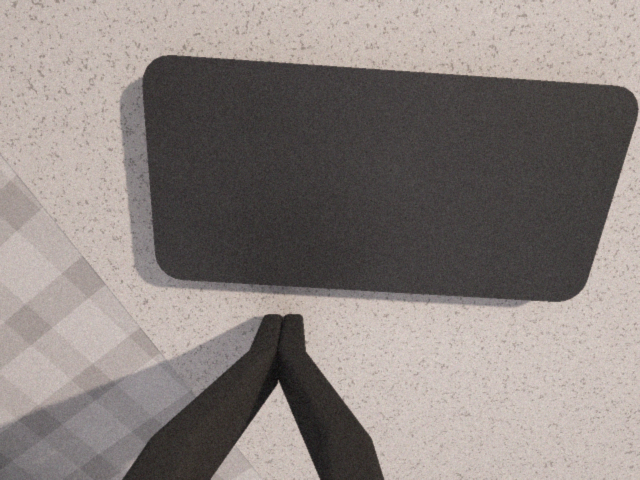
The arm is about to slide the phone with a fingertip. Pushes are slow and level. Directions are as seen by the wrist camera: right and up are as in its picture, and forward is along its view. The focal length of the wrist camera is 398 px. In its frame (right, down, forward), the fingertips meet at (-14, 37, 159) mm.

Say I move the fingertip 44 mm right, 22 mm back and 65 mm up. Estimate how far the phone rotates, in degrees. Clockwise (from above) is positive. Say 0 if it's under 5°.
0

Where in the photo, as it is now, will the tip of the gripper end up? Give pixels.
(404, 160)

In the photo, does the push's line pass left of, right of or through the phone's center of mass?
Through it
